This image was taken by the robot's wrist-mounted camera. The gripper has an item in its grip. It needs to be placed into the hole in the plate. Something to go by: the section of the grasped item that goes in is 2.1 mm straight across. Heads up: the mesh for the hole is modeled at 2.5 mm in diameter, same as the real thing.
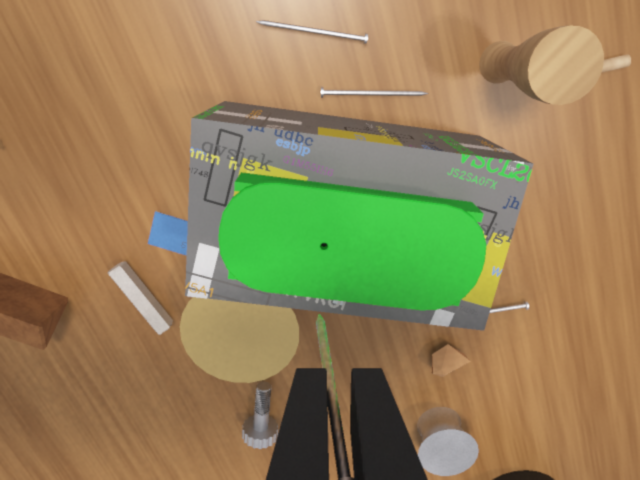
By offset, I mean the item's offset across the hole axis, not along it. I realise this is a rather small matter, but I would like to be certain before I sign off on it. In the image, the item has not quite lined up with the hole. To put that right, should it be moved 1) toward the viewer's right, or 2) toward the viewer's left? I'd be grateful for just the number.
1
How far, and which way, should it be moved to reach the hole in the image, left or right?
1.5 mm right
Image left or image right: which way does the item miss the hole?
Image left
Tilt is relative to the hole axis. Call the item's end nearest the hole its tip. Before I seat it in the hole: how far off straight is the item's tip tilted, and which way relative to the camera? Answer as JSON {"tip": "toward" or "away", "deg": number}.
{"tip": "toward", "deg": 7}
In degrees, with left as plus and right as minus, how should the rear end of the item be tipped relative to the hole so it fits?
+5°
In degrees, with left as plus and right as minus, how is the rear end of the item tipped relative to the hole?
-5°
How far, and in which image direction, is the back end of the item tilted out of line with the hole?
5° to the right
